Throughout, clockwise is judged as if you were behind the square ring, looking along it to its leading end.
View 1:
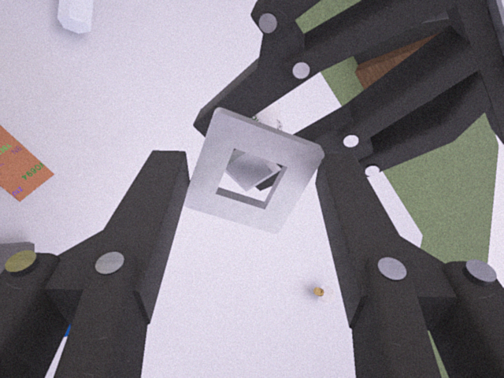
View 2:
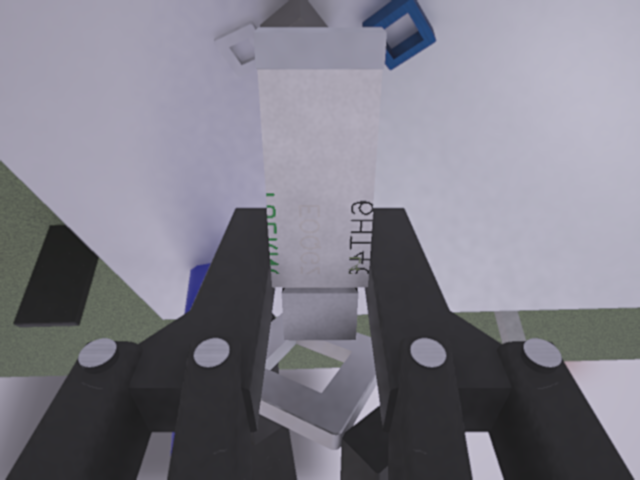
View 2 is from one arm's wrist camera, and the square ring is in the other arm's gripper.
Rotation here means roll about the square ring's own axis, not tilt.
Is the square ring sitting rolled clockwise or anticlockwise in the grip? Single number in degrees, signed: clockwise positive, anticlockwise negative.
21.2
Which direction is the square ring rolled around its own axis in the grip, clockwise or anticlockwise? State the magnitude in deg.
Clockwise, 21.2°
